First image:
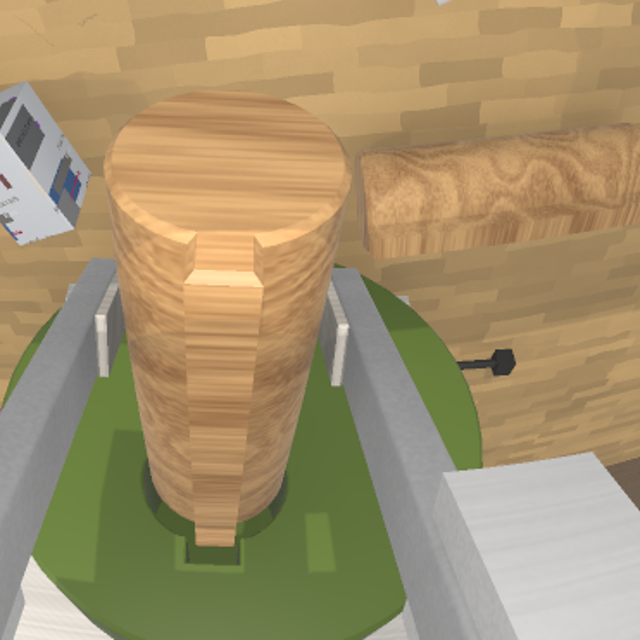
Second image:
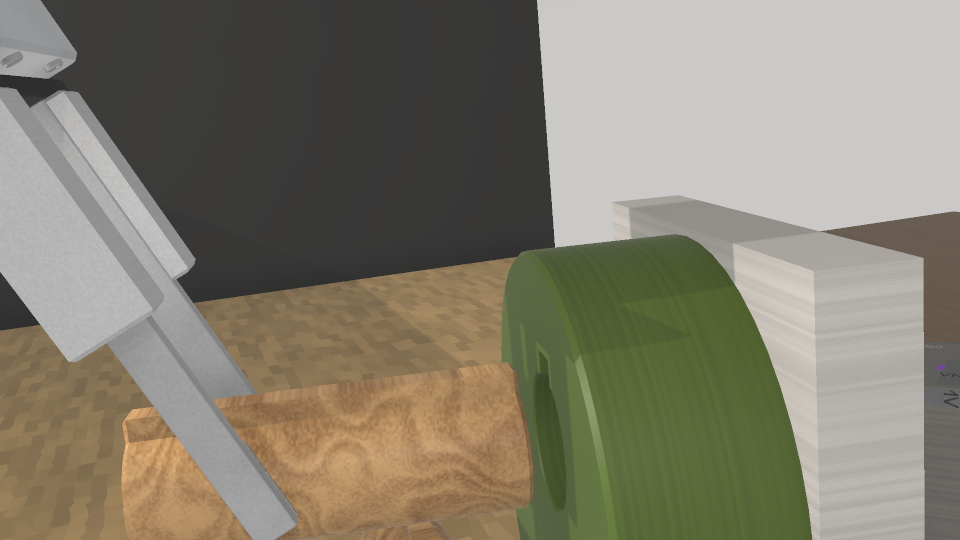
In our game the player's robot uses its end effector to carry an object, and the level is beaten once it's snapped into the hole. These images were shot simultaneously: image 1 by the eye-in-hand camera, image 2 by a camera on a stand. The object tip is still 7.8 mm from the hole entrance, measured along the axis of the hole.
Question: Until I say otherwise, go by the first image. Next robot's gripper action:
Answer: It's lined up and straight, so guide it straight in.
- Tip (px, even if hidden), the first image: (217, 466)
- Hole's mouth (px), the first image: (215, 477)
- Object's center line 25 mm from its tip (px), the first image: (218, 424)
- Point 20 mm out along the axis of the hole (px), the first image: (215, 447)
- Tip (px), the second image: (520, 444)
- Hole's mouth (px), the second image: (548, 441)
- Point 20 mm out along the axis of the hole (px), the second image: (478, 450)
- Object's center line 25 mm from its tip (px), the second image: (432, 456)
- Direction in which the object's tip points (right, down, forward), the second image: [0.98, -0.11, 0.13]
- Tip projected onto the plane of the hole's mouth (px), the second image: (548, 440)
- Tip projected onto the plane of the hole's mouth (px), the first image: (216, 477)
